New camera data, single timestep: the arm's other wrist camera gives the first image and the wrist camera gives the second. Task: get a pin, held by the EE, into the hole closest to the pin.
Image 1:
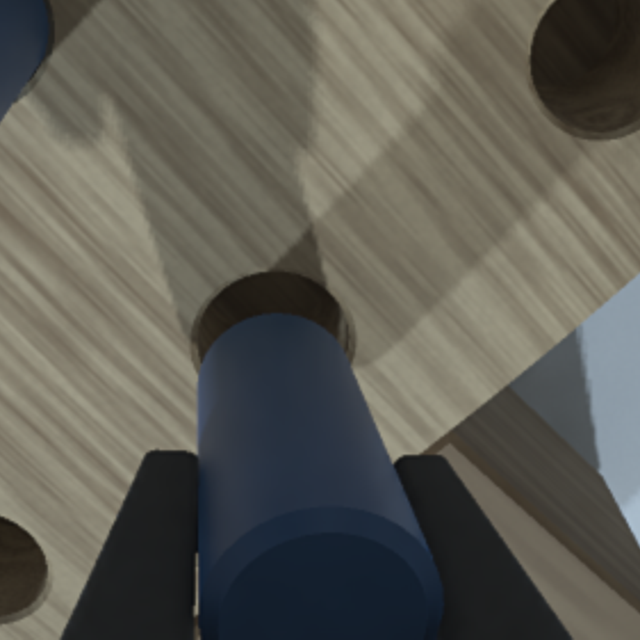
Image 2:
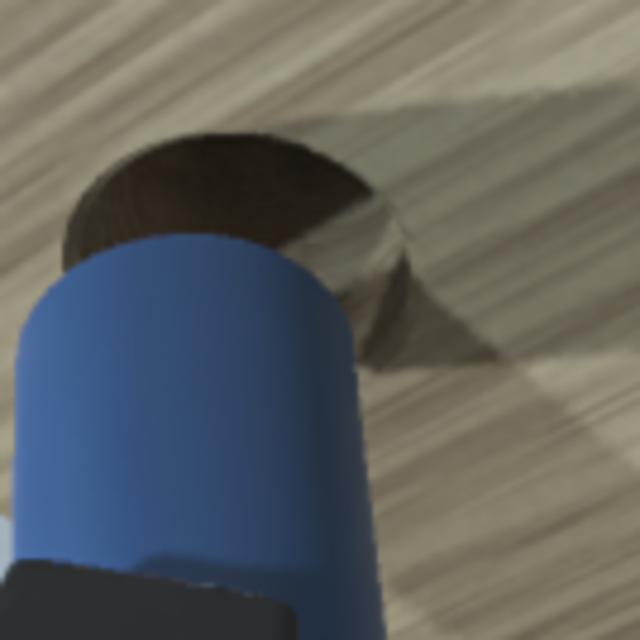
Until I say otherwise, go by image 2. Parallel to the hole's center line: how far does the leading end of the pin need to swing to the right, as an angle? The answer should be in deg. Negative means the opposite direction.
10
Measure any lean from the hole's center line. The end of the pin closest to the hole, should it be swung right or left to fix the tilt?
It should be swung right.
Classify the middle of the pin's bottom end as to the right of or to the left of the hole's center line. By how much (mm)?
1.8 mm left
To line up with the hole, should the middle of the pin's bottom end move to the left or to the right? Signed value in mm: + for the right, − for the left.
1.8
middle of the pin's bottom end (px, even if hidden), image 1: (274, 384)
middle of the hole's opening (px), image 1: (273, 344)
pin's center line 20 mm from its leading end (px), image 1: (292, 471)
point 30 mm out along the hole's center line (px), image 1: (292, 536)
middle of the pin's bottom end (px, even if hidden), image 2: (184, 344)
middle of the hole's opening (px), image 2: (242, 276)
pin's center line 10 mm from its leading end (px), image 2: (192, 533)
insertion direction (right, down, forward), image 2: [-0.06, -0.74, 0.67]
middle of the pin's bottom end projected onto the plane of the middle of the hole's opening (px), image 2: (199, 271)
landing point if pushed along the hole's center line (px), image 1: (272, 361)
